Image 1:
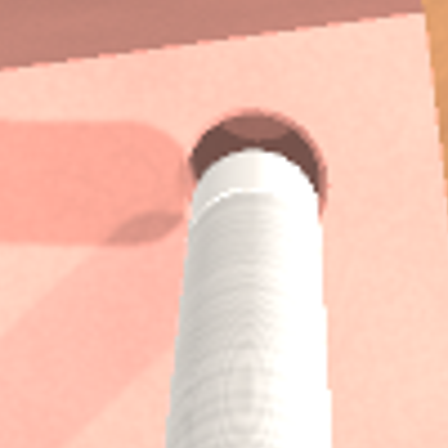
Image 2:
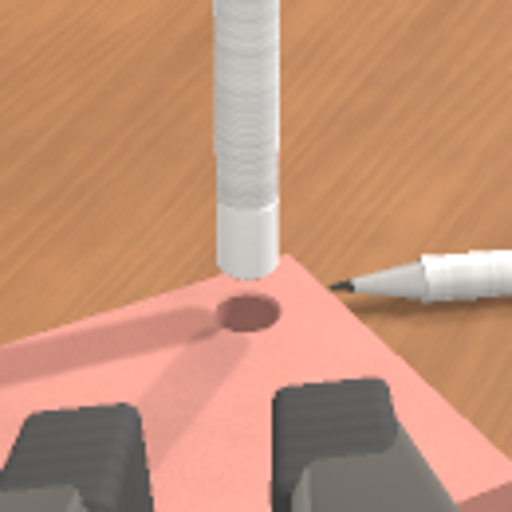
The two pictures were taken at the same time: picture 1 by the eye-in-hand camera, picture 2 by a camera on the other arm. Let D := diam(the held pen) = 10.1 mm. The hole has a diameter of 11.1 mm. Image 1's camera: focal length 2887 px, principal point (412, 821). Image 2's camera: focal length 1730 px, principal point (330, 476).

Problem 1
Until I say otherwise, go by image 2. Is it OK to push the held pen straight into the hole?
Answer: Yes. It's lined up and straight, so guide it straight in.
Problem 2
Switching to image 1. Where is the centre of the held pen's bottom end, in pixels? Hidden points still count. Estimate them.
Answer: (254, 211)
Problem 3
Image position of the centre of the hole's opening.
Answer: (252, 184)
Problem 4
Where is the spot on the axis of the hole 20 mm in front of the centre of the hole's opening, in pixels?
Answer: (249, 245)
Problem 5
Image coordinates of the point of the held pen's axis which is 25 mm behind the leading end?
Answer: (252, 295)
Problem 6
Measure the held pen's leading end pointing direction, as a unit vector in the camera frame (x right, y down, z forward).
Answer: [-0.04, -0.43, 0.90]
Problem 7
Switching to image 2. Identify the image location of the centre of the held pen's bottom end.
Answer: (247, 267)
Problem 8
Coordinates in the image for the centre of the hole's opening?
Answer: (245, 311)
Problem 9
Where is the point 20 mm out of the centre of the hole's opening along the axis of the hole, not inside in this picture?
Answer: (245, 212)
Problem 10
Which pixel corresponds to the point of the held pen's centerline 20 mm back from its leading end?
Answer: (247, 163)
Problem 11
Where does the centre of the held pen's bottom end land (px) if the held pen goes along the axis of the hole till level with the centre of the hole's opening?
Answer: (247, 311)
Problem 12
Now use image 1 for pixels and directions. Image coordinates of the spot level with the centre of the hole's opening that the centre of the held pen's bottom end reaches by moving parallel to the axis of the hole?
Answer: (255, 185)
